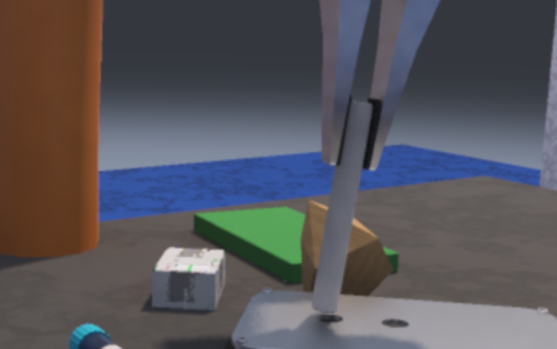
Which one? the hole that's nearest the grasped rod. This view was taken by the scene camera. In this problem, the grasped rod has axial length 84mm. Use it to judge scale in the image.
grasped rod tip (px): (323, 310)
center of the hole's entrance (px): (329, 318)
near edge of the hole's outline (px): (329, 322)
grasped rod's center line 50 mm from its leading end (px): (344, 188)
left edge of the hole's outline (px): (316, 317)
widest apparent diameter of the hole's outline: 27 px
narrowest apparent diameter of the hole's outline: 8 px
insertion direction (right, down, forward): [-0.02, 0.97, 0.24]
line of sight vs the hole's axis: 72 deg
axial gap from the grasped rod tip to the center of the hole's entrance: 3 mm
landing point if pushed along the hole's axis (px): (323, 316)
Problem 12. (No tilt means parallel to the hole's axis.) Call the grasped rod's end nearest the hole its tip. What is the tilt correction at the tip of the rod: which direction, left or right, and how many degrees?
Right, 7°
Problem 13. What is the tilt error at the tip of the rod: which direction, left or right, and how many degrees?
Left, 7°
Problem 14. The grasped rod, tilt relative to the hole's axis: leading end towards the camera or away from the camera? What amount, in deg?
towards, 5 deg
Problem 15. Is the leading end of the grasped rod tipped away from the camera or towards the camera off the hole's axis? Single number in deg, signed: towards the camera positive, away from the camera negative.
+5
